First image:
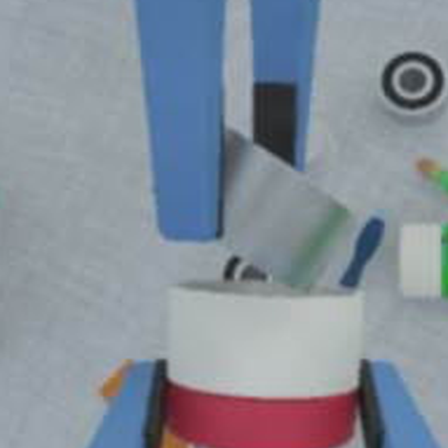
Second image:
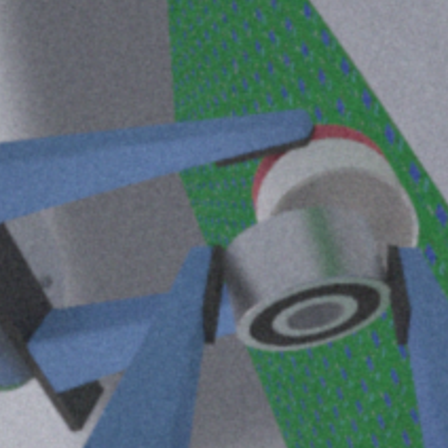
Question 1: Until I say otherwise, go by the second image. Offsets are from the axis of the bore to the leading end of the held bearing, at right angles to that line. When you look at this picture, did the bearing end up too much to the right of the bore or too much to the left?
left
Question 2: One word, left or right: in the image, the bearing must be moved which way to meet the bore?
right
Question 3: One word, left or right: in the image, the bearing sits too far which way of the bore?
left
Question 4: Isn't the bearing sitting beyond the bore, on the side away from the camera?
No
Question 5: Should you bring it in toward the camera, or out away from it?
Out away from it
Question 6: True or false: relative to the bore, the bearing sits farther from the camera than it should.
False
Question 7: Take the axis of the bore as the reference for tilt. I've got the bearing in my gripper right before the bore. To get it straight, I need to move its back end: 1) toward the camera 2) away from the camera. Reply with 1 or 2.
1
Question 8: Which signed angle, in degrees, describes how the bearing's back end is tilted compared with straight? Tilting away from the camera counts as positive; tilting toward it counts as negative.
+31.8°
